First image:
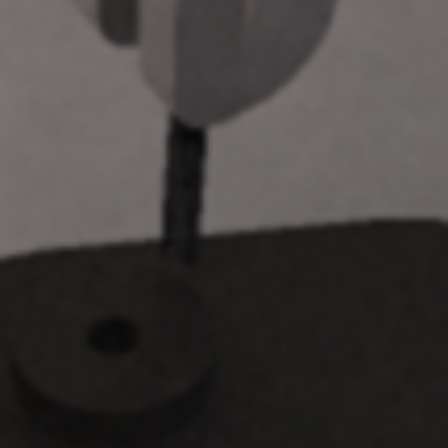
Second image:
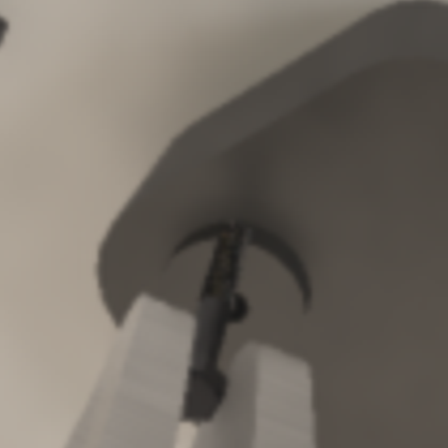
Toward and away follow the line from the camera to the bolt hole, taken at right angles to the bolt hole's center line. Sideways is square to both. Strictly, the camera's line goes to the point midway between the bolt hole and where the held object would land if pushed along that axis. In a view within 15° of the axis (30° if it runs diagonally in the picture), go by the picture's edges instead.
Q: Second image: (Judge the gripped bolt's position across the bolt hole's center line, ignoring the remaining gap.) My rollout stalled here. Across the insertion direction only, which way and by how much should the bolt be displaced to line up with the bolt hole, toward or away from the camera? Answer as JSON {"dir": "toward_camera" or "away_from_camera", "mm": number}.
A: {"dir": "away_from_camera", "mm": 8.5}
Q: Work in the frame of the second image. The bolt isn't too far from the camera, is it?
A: No, it isn't.
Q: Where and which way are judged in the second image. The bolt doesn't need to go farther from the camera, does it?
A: Yes, it does.
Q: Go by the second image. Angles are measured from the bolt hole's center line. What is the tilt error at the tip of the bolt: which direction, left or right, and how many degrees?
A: Left, 4°
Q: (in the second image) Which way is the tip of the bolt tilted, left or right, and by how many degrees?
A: Left, 4 degrees
